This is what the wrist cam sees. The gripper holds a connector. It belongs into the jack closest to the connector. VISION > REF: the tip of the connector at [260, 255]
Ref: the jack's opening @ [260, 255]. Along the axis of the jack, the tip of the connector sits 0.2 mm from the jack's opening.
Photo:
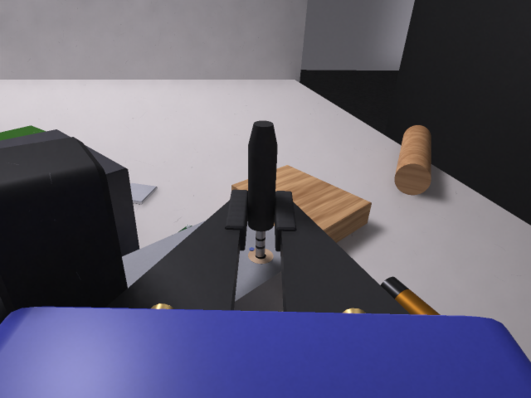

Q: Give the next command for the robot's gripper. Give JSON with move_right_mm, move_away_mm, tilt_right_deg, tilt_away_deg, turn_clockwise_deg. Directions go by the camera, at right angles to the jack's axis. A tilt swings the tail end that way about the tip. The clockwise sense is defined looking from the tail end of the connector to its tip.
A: {"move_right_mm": 0.3, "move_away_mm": 0.0, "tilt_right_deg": 1, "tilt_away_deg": 1, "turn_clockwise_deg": 0}
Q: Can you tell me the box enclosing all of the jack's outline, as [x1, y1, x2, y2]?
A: [255, 252, 266, 259]
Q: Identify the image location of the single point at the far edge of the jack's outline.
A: [260, 252]
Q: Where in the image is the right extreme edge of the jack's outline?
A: [266, 256]
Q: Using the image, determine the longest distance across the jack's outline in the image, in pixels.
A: 11 px
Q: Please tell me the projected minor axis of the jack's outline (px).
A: 7 px
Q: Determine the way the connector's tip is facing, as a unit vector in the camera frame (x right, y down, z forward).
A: [-0.03, 0.86, 0.50]
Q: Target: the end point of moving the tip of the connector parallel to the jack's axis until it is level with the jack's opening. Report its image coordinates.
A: [260, 255]
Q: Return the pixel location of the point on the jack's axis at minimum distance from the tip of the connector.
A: [260, 255]
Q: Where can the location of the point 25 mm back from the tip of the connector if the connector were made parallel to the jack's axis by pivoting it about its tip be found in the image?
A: [263, 196]
